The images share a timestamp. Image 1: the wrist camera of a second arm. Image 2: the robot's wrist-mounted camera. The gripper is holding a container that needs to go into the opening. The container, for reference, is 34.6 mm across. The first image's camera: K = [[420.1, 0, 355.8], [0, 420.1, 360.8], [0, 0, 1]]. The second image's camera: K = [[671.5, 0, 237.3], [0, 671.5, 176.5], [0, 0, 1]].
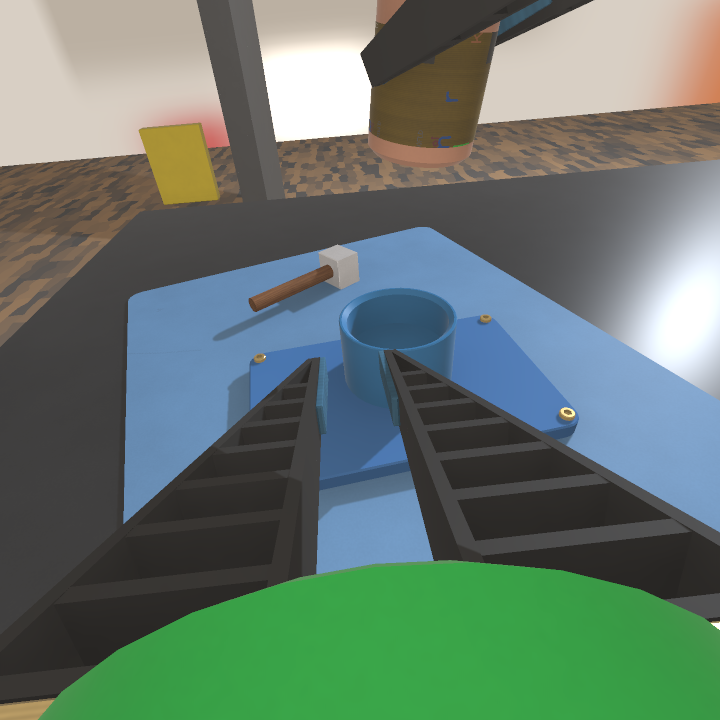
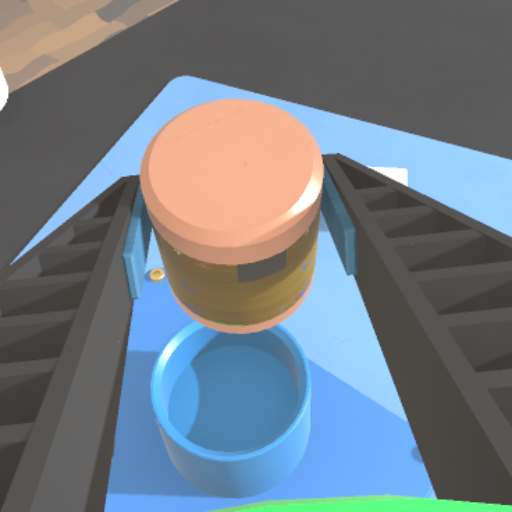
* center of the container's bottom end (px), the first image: (418, 152)
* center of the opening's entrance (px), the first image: (397, 315)
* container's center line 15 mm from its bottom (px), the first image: (425, 101)
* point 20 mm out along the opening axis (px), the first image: (396, 272)
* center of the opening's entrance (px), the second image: (229, 378)
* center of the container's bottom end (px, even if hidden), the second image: (241, 267)
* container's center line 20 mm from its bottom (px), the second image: (236, 223)
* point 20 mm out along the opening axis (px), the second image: (224, 345)
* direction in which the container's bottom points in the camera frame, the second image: [0.05, 0.58, 0.81]
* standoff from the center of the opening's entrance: 62.3 mm
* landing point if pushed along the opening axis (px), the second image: (254, 389)
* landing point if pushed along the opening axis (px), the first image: (415, 310)
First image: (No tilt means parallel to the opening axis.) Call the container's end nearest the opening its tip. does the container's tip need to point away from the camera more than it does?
no
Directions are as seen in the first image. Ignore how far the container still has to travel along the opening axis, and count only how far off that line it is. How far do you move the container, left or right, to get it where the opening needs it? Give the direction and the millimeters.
7.6 mm left
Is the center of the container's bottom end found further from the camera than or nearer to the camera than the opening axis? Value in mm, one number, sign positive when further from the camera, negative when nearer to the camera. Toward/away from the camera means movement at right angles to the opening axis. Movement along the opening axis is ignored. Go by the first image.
+4.1
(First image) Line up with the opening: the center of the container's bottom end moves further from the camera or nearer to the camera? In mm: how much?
nearer, 4.1 mm
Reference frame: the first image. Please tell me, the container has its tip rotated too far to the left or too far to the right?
Too far to the left.
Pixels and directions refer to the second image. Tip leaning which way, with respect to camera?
Away from the camera.
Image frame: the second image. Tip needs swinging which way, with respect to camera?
Toward the camera.
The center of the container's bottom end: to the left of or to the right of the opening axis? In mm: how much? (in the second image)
right, 7.1 mm
